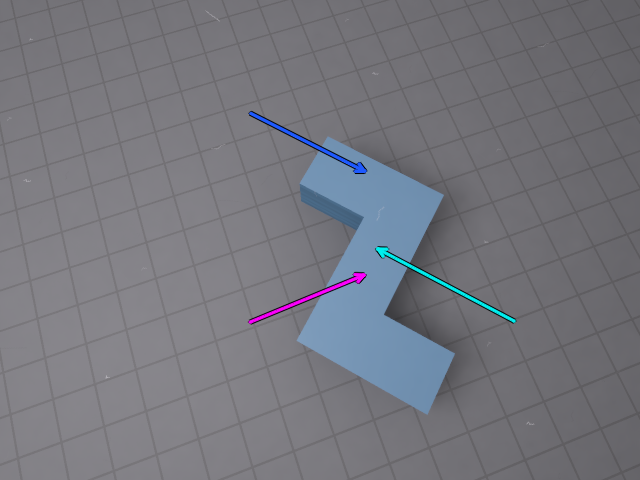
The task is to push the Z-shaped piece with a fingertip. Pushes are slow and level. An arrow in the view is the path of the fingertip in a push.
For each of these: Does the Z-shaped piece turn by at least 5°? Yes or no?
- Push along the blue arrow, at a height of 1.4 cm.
Yes
